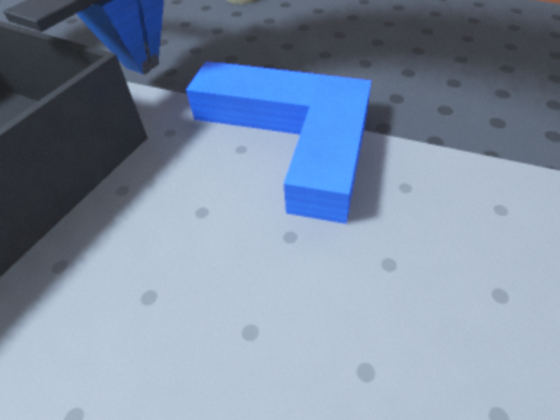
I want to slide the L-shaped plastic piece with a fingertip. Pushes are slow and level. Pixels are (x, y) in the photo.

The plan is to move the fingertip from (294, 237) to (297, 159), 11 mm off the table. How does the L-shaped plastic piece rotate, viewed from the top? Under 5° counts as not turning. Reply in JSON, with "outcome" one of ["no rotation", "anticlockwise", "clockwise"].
{"outcome": "no rotation"}
